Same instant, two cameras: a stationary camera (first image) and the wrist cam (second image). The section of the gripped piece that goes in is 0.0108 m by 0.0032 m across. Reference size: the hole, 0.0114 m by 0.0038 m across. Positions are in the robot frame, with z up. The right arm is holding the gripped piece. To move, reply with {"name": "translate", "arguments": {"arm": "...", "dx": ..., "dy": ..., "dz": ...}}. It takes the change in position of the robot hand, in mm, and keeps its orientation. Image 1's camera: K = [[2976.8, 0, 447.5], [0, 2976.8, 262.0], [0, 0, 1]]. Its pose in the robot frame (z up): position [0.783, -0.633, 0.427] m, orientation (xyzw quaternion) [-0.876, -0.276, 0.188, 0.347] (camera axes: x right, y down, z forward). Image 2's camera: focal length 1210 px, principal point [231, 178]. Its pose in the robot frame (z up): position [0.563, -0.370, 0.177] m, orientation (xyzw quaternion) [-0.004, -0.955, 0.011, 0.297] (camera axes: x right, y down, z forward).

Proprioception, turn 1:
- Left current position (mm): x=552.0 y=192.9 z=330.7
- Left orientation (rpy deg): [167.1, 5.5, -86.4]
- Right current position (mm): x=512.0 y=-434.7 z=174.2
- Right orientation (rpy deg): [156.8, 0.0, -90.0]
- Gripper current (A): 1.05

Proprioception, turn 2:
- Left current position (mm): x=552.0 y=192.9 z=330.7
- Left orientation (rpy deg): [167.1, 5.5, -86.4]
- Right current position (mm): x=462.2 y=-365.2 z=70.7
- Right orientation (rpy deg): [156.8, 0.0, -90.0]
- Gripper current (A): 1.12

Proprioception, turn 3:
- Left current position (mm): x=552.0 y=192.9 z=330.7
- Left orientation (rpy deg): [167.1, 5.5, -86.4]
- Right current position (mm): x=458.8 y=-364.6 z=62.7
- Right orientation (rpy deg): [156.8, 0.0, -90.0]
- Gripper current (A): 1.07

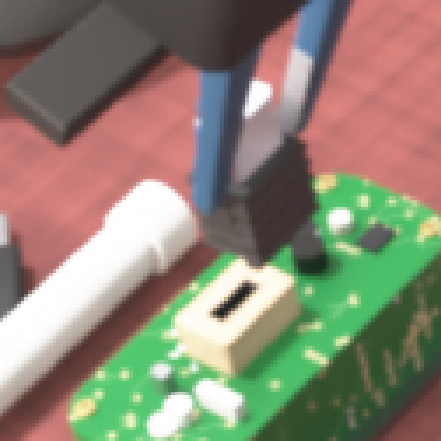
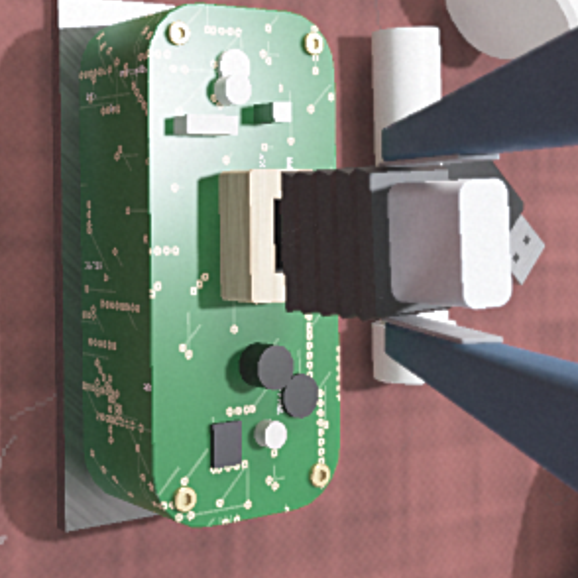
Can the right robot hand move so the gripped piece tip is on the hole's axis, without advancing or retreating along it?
{"name": "translate", "arguments": {"arm": "right", "dx": -14.7, "dy": 0.3, "dz": 0.0}}
